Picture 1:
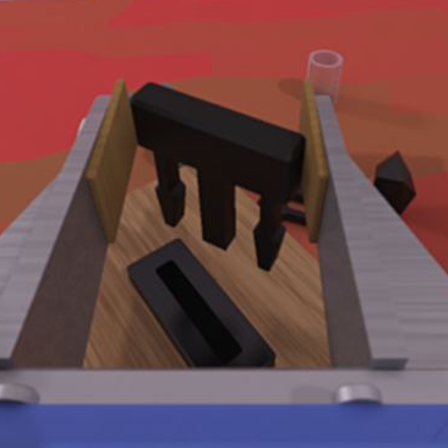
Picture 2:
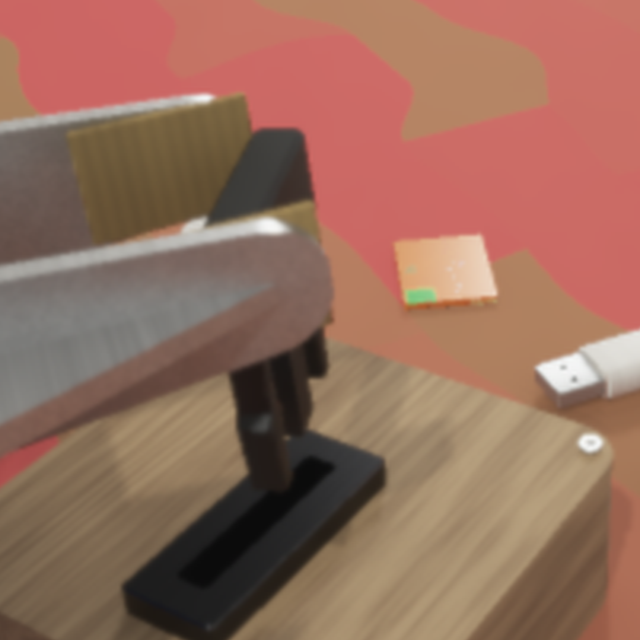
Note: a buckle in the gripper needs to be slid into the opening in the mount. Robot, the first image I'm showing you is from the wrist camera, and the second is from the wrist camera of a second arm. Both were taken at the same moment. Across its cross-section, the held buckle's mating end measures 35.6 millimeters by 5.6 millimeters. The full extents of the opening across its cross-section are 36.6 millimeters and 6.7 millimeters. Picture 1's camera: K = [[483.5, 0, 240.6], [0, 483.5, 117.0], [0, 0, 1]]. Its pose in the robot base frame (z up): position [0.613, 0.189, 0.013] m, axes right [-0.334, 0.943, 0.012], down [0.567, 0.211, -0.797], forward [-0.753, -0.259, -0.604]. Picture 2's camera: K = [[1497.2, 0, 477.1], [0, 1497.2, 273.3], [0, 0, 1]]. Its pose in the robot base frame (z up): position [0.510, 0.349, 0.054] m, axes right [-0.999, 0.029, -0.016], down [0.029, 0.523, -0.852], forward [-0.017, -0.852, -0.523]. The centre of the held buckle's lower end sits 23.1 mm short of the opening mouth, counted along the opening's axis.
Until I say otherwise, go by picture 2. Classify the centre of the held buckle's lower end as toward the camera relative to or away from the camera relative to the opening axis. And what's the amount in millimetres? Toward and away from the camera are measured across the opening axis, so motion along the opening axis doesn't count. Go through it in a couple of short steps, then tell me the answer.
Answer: Picture 2: leading end at (292, 424), opening at (260, 518)
Picture 1: leading end at (219, 239), opening at (195, 307)
Let g be the gap along the axis, d the offset away from picture 2's camera, and s the offset to the right in picture 2
s ≈ 7.0 mm
In picture 2 it looks 13.9 mm out along the axis: 0.76 g + 0.64 d - 0.01 s = 13.9
In picture 1 it looks 7.7 mm across the axis (right is positive): -0.94 d + 0.33 s = 7.7
Solving: g = 23.2 mm, d = -5.7 mm
Answer: 5.7 mm toward

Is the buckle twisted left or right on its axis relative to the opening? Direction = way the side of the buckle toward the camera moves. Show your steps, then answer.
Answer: Across its leading end, its midline runs from (275, 424) to (309, 425)
Matched to the opening, that would run from (278, 420) to (306, 429)
So it's rolled about 24° right
Answer: right

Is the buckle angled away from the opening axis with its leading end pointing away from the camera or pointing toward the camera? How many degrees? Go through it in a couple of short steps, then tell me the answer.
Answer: If it were straight, the buckle would be seen about 53° from end-on
It's seen about 53° from end-on
Its top leans 53 - 53 = 0°
Answer: 0 deg

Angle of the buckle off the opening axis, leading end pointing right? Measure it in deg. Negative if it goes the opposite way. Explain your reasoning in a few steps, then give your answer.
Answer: Leading end at (292, 424)
30 mm back along its center line: (263, 266)
If it were straight, that would be at (276, 264)
The difference has a component of 13.5 px left
At about 6.77 px/mm, that's 13.5 / 6.77 = 2.0 mm
Its top leans asin(2.0 / 30) = 4° that way, so its leading end points right
Answer: 4

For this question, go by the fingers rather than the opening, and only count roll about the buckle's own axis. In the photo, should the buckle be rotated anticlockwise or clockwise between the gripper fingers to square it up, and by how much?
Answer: It should be rotated 28° anticlockwise between the fingers.

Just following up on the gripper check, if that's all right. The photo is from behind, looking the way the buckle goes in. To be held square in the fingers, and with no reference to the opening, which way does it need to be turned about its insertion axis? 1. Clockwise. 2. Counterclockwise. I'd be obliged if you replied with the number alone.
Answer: 2

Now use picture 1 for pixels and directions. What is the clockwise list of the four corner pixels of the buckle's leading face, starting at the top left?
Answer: (175, 208), (278, 255), (269, 272), (163, 223)

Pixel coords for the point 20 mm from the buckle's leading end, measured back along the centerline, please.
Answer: (216, 189)

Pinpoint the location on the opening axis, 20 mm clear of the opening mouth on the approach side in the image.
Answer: (192, 264)

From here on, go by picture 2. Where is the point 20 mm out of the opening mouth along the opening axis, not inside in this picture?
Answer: (248, 424)

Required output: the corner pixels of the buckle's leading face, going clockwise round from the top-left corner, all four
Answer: (297, 365), (330, 365), (287, 491), (250, 490)

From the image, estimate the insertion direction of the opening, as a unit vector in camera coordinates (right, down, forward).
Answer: [0.02, 0.85, 0.52]

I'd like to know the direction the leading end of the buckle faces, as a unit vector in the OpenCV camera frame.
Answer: [0.08, 0.84, 0.53]

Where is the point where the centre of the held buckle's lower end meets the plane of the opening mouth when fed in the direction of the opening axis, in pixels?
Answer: (303, 535)

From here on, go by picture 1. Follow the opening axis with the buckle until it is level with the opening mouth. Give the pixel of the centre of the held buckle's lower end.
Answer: (220, 289)

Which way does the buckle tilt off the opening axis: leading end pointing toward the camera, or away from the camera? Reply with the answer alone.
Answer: away

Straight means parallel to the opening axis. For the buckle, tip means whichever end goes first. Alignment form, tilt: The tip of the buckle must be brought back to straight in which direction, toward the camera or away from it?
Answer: The tip must be brought back 4° toward the camera.

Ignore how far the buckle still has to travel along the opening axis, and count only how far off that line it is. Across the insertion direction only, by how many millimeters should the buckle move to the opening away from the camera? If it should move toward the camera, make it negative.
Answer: -5.0 mm
